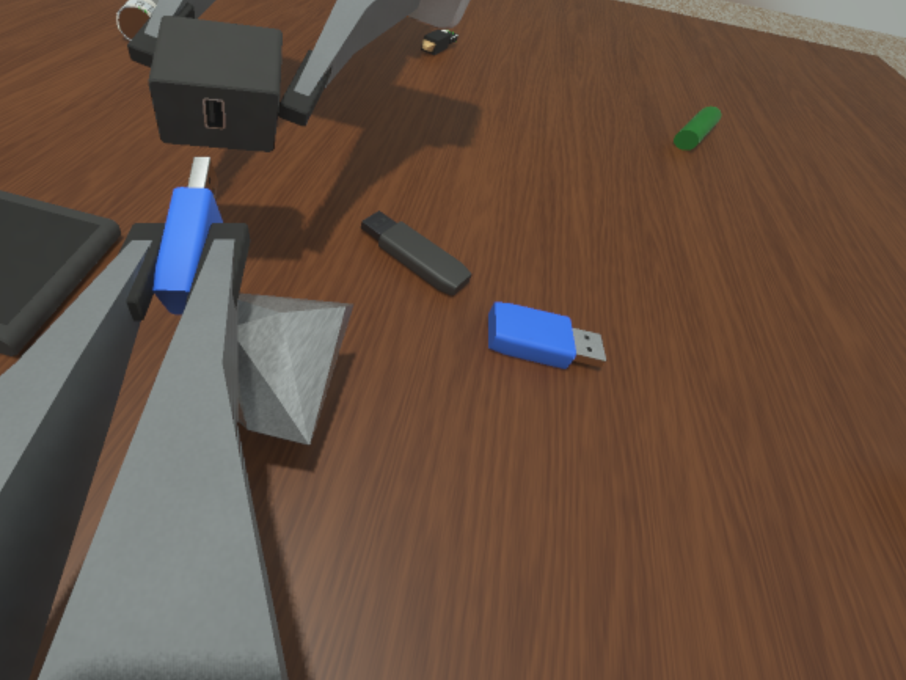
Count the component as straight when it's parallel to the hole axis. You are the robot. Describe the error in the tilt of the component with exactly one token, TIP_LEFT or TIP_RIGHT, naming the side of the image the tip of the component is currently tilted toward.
TIP_RIGHT
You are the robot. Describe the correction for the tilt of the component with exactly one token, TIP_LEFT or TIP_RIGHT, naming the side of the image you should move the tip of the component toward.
TIP_LEFT
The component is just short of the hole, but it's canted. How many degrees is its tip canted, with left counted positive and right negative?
-3°
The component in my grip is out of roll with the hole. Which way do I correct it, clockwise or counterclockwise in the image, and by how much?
Clockwise, by 9°.
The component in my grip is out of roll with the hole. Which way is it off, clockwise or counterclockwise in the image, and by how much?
Counterclockwise, by 9°.
